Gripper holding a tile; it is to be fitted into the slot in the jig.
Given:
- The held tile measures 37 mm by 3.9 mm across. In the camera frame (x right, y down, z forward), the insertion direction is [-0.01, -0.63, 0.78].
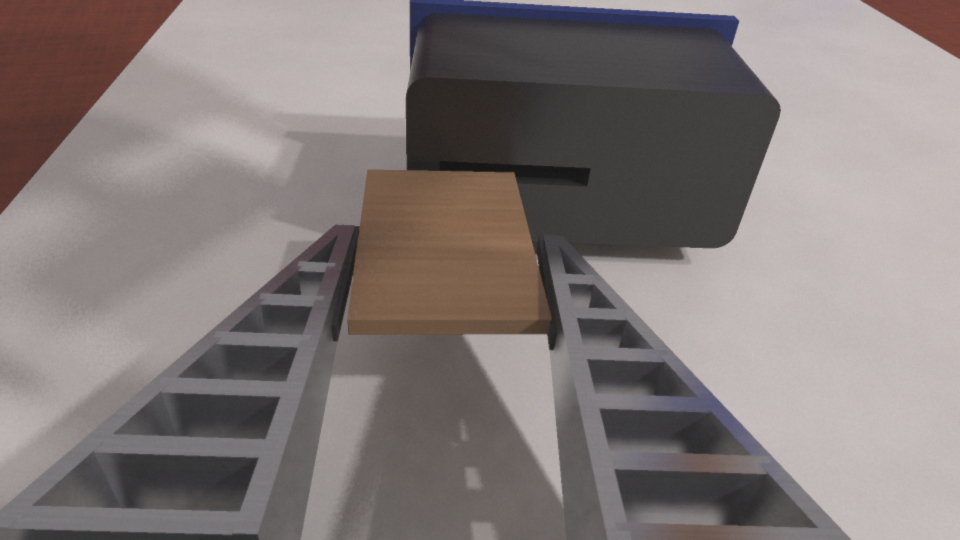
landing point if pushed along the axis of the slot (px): (441, 172)
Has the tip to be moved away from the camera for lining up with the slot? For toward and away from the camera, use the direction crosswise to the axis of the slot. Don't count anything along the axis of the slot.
yes
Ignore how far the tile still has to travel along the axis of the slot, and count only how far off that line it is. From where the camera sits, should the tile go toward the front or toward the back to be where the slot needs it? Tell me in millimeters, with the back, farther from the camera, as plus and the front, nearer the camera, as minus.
+1 mm
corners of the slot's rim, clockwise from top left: (439, 160), (590, 167), (587, 186), (439, 179)
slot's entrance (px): (514, 173)
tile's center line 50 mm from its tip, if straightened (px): (431, 310)
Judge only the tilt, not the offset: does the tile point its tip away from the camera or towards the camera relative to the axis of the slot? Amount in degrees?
away, 3°
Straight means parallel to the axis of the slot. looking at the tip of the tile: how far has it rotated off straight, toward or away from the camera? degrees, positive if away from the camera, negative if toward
+3°
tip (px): (441, 177)
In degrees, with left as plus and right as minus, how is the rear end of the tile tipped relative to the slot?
-4°
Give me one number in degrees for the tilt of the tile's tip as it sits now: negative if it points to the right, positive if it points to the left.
+4°
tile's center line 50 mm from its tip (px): (448, 299)
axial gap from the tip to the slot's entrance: 2 mm
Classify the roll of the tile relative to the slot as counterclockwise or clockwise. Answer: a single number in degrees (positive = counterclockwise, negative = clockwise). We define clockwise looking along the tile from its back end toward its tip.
-1
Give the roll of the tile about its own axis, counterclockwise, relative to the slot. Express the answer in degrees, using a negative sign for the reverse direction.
-1
